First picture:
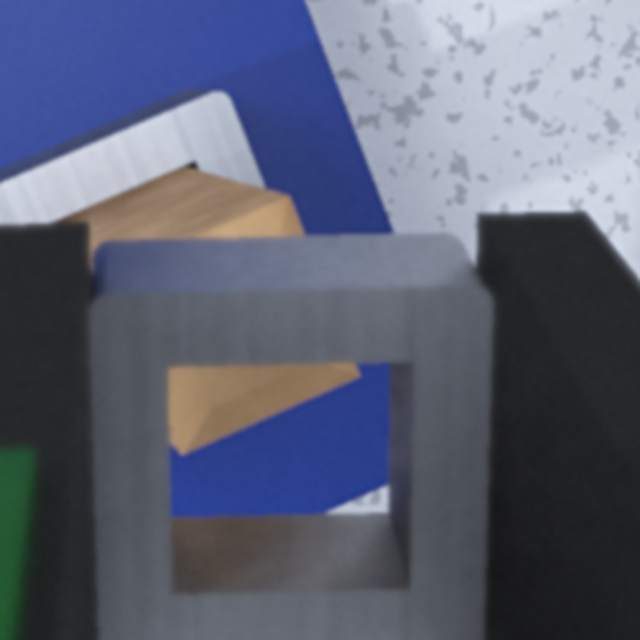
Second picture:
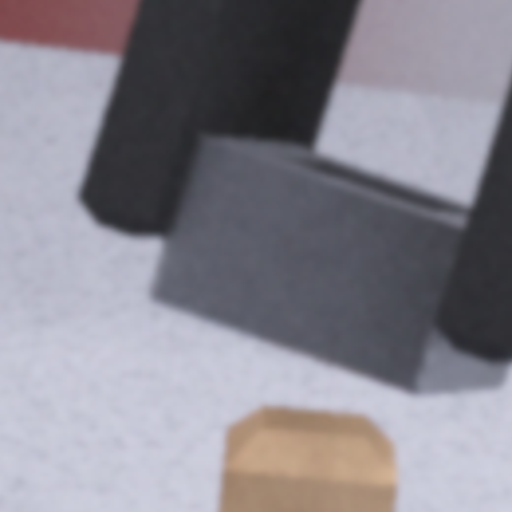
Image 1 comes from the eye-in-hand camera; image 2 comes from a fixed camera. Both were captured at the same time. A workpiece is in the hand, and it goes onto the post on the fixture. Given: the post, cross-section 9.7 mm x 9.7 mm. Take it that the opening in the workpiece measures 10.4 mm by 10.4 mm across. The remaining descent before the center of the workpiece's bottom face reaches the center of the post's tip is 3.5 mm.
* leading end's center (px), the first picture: [278, 411]
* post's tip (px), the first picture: [243, 331]
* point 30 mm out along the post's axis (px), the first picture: [415, 432]
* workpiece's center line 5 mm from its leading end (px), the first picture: [284, 446]
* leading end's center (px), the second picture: [327, 346]
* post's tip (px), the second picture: [314, 420]
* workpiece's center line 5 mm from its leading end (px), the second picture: [354, 261]
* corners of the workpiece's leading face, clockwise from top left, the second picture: [140, 299], [243, 297], [506, 390], [419, 399]
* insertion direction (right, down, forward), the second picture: [-0.10, 0.99, 0.09]
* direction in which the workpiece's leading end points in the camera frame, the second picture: [-0.30, 0.95, -0.02]
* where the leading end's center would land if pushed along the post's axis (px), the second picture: [321, 407]
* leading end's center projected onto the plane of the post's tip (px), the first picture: [262, 400]
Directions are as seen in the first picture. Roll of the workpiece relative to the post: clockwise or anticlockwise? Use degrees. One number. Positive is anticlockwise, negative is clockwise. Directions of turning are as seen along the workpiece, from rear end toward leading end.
-20
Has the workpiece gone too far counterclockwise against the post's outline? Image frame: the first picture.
No
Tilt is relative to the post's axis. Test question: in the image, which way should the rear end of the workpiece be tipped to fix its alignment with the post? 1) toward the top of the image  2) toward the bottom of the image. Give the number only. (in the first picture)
1
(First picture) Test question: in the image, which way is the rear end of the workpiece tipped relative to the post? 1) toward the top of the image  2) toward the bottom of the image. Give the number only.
2
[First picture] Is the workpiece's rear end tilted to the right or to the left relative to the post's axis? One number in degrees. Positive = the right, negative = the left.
-9
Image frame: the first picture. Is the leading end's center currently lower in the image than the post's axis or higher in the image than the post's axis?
lower
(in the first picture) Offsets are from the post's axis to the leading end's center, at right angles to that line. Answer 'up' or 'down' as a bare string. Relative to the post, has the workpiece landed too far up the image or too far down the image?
down
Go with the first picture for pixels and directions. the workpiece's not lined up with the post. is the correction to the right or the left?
to the left
